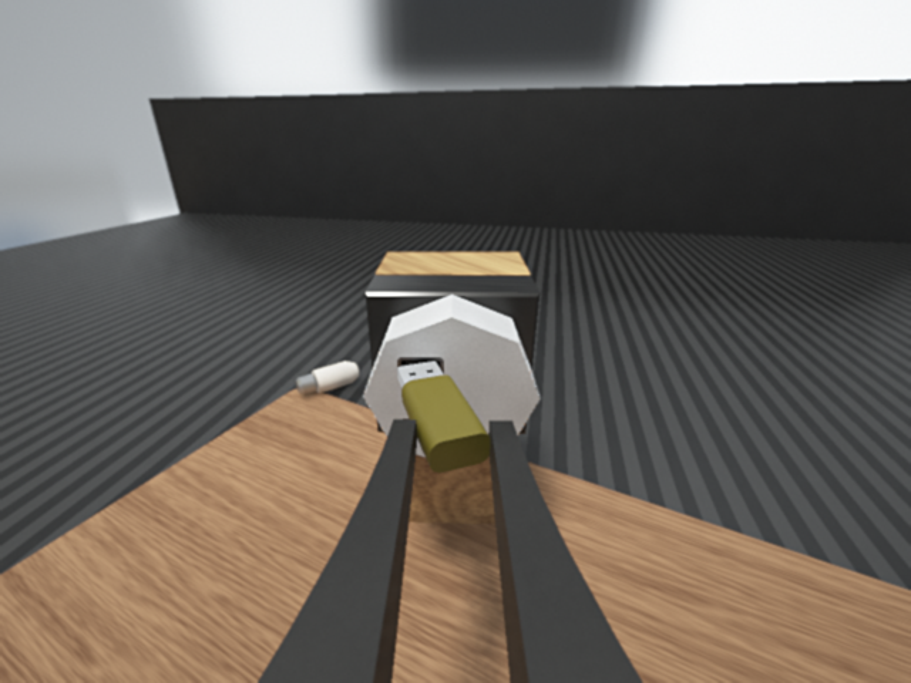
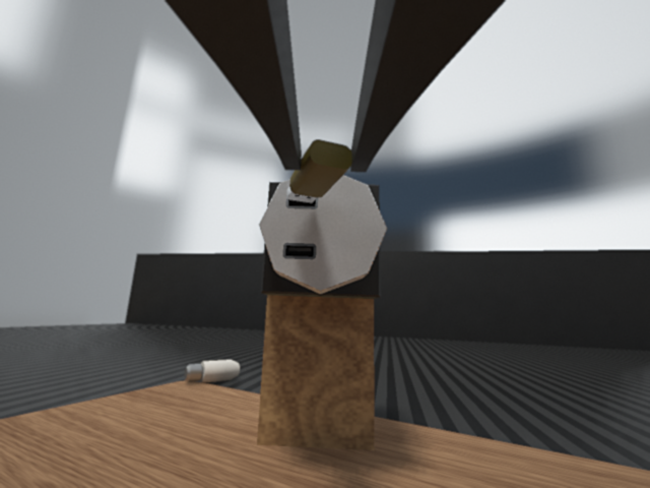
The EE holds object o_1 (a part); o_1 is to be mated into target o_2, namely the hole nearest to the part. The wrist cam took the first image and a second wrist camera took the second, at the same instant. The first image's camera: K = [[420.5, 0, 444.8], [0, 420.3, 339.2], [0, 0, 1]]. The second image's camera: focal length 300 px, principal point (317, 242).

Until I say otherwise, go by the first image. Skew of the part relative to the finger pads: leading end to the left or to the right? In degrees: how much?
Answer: 19 deg left
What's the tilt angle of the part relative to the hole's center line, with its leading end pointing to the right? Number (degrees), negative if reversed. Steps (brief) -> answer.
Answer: Leading end at (416, 370)
30 mm back along its center line: (447, 427)
If it were straight, that would be at (406, 431)
The difference has a component of 39.7 px to the right
At about 4.09 px/mm, that's 39.7 / 4.09 = 9.7 mm
Its back end leans asin(9.7 / 30) = 19° that way, so its leading end points to the left
Final answer: -19
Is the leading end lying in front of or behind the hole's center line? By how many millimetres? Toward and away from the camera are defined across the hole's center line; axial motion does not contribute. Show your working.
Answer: The first image: leading end at (416, 370), hole at (420, 367)
The second image: leading end at (299, 196), hole at (302, 201)
Let g be the gap along the axis, d the offset away from the first image's camera, and s the offset to the right in the first image
s ≈ -1.1 mm
In the first image it looks 1.1 mm out along the axis: 0.5 g + 0.87 d + 0.01 s = 1.1
In the second image it looks 2.3 mm out along the axis: 0.36 g - 0.87 d - 0.34 s = 2.3
Solving: g = 3.5 mm, d = -0.8 mm
Final answer: 0.8 mm in front
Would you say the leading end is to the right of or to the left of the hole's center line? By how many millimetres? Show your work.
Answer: Leading end at (416, 370), hole at (420, 367)
Gap along the axis ≈ 3.6 mm
Pushed straight in, it lands at (417, 364)
Its miss has a component of 3.4 px to the left
Scale that way ≈ 3.17 px/mm
Offset = 3.4 / 3.17 = 1.1 mm
Final answer: 1.1 mm left
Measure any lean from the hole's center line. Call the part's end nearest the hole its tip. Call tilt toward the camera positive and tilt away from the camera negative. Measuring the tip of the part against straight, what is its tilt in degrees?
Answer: -3°
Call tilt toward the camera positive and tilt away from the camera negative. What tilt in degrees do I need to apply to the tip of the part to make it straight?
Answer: +3°
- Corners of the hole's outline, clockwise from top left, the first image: (400, 360), (440, 360), (440, 374), (401, 373)
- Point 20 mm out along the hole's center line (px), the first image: (415, 403)
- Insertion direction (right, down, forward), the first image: [0.02, -0.43, 0.90]
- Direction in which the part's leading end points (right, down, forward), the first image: [-0.31, -0.41, 0.86]
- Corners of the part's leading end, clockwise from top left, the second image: (286, 189), (312, 193), (312, 203), (286, 199)
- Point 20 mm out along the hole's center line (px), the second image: (299, 183)
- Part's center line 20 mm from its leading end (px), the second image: (313, 178)
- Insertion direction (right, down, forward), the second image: [0.01, 0.22, 0.97]
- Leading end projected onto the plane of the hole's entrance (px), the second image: (300, 199)
